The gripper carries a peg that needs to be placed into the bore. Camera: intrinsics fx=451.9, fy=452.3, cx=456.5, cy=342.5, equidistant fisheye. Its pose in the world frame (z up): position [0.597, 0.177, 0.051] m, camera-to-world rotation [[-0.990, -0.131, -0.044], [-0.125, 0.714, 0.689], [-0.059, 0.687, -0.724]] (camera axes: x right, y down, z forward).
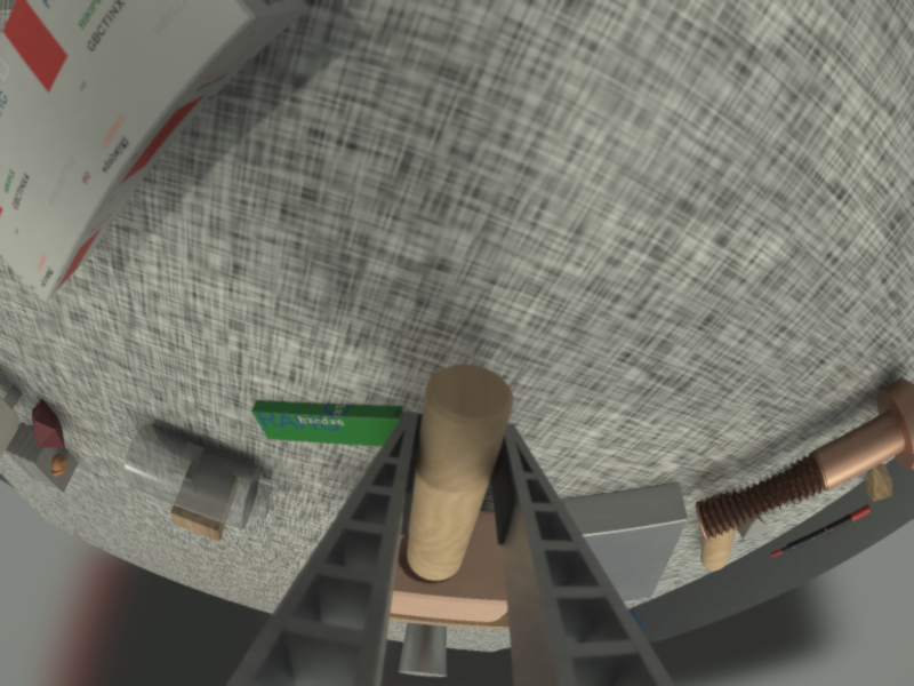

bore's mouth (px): (429, 552)
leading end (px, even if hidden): (434, 557)
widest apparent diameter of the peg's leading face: 48 px
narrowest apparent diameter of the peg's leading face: 41 px
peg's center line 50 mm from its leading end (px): (452, 476)
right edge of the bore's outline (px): (460, 559)
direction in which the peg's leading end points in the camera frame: [-0.13, 0.79, 0.60]
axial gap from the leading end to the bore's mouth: 10 mm
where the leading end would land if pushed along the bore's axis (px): (432, 565)
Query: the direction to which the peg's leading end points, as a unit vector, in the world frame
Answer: [0.00, 0.99, 0.11]
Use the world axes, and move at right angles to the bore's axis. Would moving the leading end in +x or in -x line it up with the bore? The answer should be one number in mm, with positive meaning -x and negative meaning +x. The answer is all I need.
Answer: -1
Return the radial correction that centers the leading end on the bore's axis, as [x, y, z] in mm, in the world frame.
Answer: [1.4, 0.0, -4.9]
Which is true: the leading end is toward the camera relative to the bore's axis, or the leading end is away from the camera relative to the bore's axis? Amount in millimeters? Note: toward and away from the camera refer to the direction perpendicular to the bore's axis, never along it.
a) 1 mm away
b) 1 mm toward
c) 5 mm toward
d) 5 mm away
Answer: c
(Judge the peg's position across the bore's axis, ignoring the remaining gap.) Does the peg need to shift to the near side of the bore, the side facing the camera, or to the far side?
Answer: far
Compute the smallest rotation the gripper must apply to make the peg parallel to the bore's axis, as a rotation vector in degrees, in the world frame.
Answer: [-6, 0, 0]
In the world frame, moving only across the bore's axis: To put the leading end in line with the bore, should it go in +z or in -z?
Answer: -z
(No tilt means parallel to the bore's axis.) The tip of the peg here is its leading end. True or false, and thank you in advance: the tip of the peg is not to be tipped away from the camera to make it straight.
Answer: False
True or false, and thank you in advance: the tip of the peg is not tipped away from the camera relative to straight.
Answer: True
